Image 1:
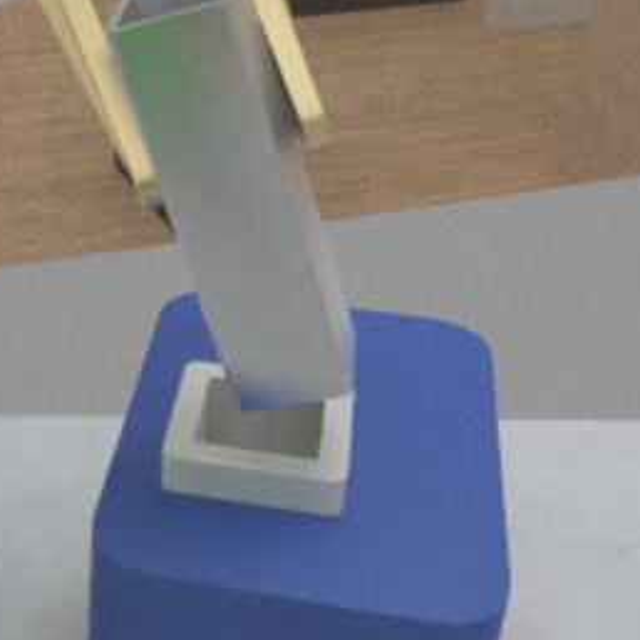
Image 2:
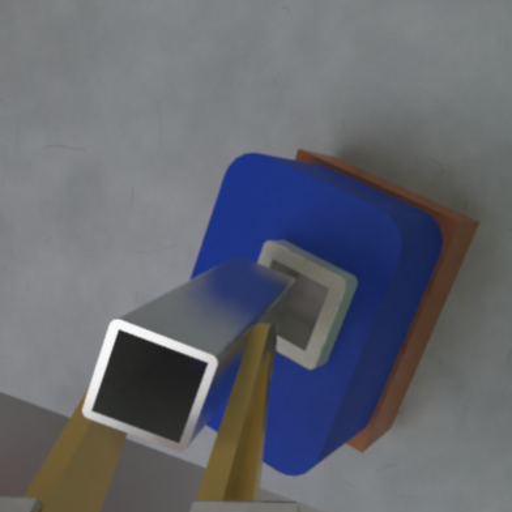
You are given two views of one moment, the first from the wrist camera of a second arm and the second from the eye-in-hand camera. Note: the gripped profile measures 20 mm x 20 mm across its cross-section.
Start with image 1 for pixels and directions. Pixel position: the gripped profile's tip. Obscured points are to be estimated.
[297, 372]
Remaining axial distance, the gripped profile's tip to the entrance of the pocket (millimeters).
11 mm
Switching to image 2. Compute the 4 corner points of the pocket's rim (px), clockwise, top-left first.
[272, 258], [329, 288], [305, 351], [250, 320]
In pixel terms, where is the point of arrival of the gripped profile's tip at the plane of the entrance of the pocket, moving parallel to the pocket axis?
[276, 293]
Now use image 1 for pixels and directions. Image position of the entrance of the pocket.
[261, 416]
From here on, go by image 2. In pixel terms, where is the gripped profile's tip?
[255, 297]
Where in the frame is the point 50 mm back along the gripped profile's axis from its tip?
[193, 349]
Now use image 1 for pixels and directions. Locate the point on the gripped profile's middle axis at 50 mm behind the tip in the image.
[215, 120]
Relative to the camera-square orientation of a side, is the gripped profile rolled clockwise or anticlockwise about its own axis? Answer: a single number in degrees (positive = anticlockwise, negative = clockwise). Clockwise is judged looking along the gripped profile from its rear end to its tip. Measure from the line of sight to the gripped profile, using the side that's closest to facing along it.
-14
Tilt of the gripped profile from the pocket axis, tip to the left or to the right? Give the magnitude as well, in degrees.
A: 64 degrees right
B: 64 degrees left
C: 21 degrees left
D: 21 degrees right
D
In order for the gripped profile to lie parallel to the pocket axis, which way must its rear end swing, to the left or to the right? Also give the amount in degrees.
Right, 21 degrees
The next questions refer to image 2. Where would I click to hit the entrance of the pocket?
[288, 304]
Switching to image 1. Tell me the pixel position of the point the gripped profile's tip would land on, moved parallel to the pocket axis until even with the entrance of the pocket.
[291, 425]
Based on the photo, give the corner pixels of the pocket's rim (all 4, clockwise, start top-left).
[209, 376], [326, 392], [319, 460], [193, 441]
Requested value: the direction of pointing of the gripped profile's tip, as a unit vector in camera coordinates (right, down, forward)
[0.34, 0.84, 0.42]
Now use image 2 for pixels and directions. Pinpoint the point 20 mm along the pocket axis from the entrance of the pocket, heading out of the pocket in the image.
[250, 313]
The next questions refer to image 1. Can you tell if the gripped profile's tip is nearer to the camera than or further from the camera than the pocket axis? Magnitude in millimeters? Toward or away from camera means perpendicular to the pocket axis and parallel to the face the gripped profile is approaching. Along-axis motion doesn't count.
Nearer, 2 mm
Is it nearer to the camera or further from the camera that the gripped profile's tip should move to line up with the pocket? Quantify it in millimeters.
Further, 2 mm
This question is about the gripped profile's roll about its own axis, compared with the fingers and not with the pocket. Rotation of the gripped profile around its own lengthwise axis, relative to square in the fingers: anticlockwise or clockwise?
Clockwise
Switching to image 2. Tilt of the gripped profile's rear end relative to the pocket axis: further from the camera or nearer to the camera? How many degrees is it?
Nearer, 18 degrees
